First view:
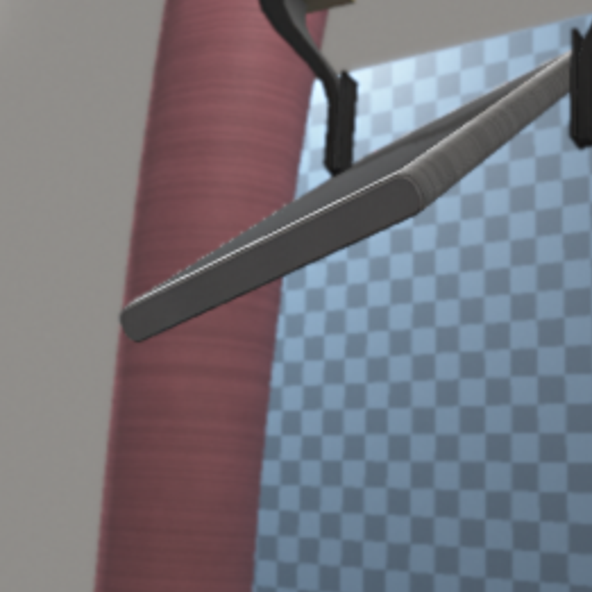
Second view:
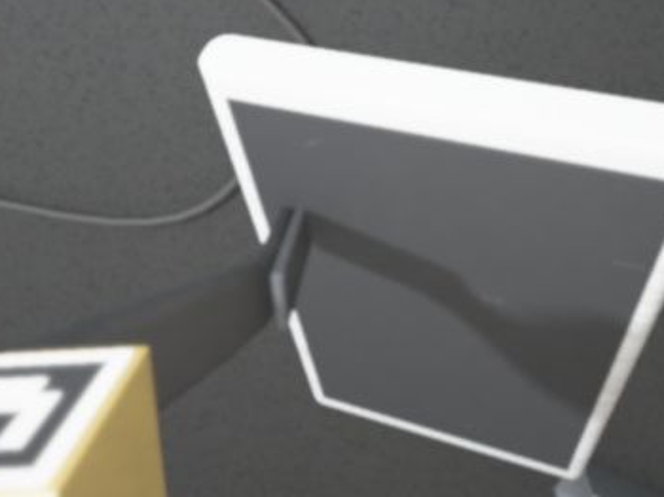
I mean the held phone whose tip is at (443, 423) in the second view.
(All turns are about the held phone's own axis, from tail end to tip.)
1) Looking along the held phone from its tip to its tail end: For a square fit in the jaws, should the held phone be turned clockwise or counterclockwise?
clockwise
